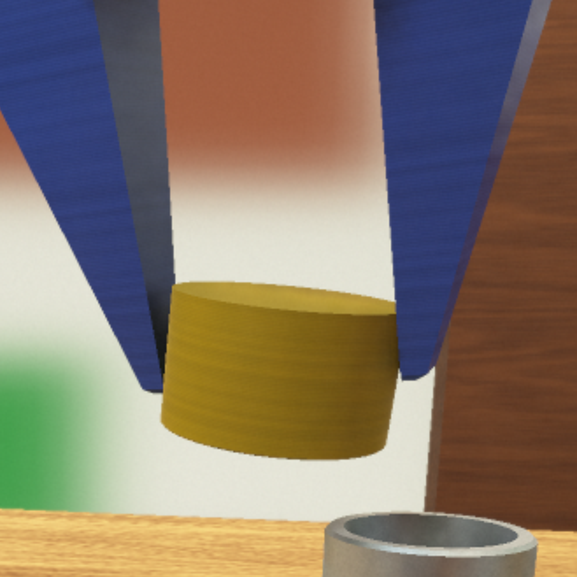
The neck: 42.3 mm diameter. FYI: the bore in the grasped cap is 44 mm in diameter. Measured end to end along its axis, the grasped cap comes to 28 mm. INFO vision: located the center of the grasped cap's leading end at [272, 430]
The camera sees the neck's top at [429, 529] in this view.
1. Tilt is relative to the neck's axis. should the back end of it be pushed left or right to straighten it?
left
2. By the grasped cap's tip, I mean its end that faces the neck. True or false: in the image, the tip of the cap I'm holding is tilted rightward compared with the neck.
False
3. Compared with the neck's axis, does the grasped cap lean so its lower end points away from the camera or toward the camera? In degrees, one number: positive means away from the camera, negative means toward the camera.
6
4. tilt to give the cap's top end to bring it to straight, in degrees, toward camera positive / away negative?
-6°
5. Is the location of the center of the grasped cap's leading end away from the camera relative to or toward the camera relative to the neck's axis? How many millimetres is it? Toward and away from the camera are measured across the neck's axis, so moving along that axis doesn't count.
Away, 7.8 mm
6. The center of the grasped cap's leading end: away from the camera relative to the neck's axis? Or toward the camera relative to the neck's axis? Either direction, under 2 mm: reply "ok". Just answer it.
Away
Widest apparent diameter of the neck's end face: 205 px
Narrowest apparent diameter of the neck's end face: 38 px
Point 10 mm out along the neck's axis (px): [432, 481]
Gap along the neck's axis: 18.6 mm
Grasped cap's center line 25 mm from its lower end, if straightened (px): [277, 309]
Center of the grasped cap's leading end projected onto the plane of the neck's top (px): [268, 515]
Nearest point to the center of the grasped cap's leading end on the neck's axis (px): [436, 439]
